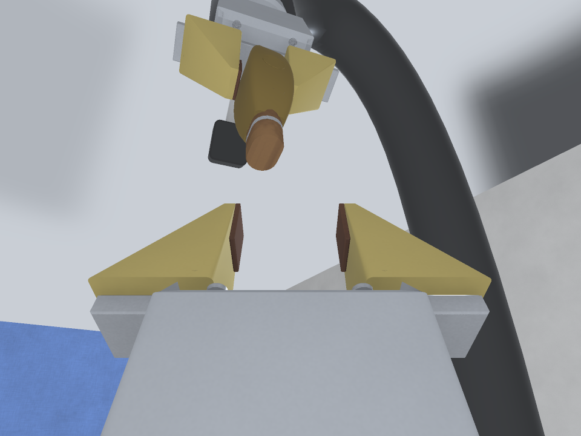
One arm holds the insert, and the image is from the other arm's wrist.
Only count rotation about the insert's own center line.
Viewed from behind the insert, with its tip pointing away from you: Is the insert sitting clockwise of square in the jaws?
No
